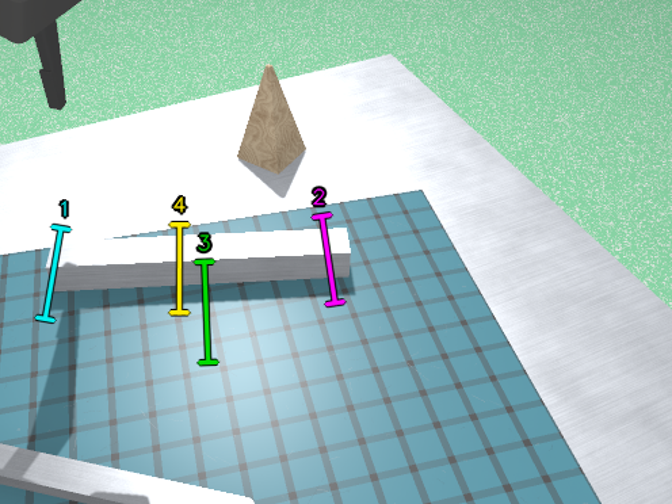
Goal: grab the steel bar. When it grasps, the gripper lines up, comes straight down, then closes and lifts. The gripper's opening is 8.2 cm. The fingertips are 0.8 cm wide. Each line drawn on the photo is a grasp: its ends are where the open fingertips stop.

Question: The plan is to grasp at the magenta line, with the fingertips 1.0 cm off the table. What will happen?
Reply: It swings in the fingers, since they grip too far from its center of mass.
